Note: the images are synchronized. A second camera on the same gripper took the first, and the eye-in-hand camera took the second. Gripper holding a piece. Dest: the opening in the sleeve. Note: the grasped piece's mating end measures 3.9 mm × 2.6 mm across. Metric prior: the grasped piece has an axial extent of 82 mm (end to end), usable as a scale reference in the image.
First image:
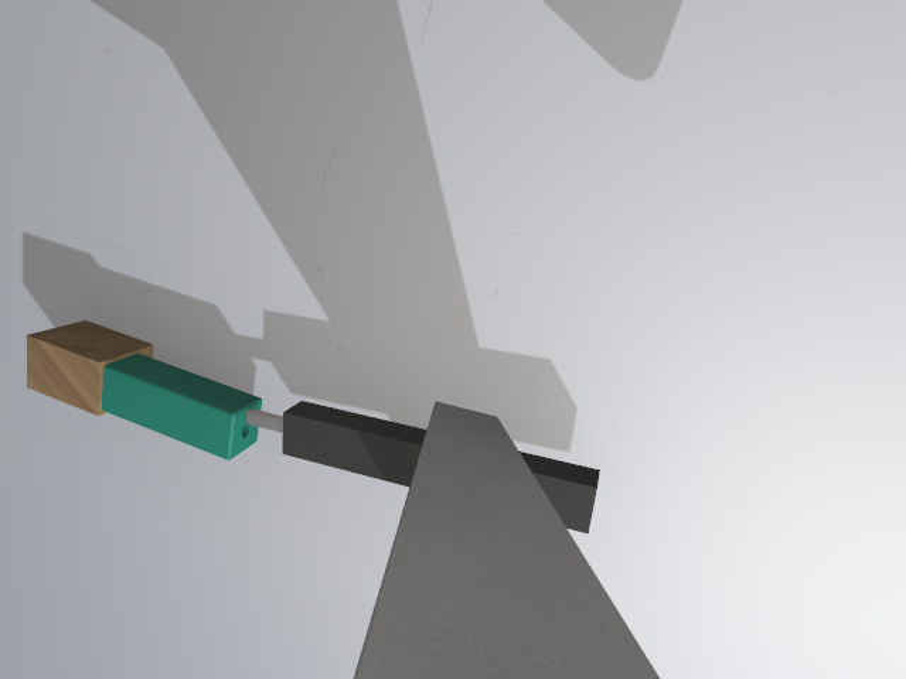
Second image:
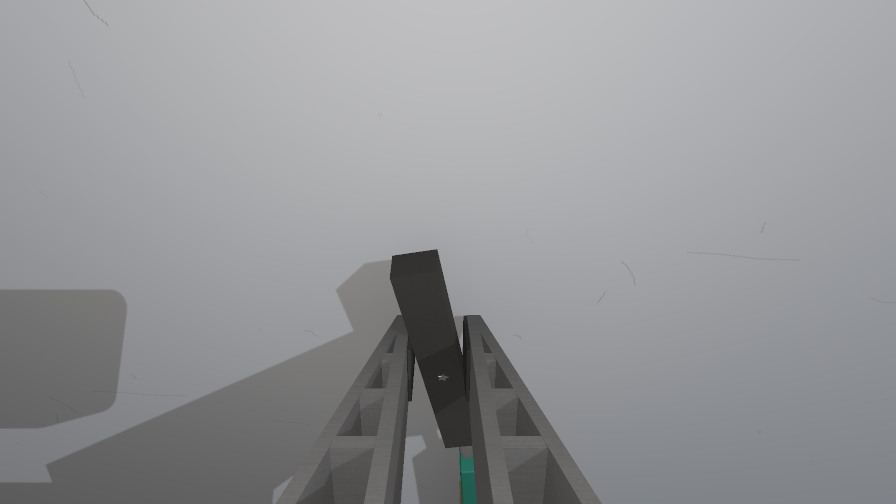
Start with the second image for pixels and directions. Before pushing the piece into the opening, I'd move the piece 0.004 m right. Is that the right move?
No. Swing the piece's tail end 7° right, pivoting on its tip. Then make that move, and guide it straight in.
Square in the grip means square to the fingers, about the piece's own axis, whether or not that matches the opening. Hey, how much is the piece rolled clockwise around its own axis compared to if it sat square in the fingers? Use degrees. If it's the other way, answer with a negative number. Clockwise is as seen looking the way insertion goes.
0
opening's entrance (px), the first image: (246,429)
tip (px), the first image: (249,416)
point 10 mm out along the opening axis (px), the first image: (282,442)
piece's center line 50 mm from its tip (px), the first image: (447,465)
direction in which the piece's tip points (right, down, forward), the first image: [-0.95, -0.18, 0.26]
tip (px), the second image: (467,454)
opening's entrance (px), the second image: (479,454)
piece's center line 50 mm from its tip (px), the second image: (439,354)
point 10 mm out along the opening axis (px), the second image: (479,437)
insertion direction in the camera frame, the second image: [0.05, 0.79, 0.61]
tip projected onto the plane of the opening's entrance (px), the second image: (467,455)
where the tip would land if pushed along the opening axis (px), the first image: (247,415)
